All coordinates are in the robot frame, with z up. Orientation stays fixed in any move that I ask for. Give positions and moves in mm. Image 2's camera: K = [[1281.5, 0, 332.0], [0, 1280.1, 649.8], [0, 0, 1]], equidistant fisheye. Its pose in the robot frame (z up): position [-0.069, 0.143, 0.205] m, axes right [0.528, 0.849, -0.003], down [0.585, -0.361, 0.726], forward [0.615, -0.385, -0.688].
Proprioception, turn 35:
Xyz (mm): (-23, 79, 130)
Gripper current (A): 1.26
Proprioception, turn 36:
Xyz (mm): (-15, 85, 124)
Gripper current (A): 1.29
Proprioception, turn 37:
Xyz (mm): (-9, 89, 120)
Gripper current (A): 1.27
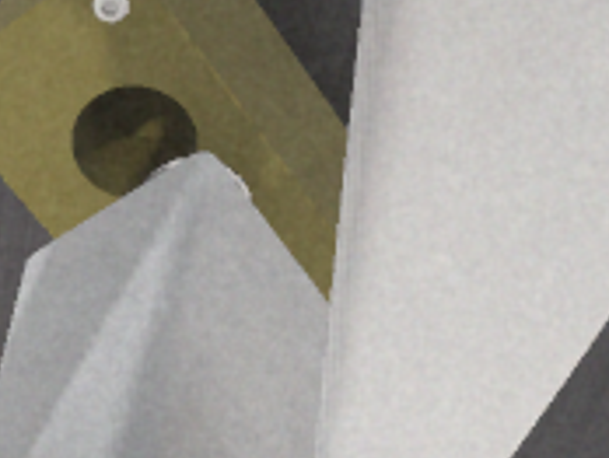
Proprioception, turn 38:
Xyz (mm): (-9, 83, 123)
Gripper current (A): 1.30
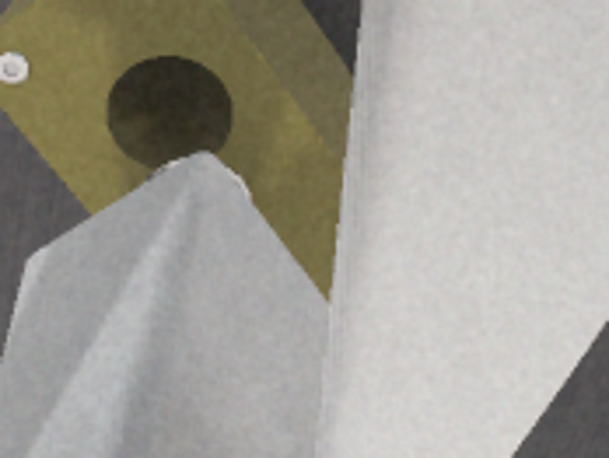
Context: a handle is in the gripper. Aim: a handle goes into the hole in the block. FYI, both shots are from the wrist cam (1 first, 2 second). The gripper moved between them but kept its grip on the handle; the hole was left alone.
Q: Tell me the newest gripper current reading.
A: 1.30 A

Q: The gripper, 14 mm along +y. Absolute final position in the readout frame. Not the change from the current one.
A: (-9, 97, 123)
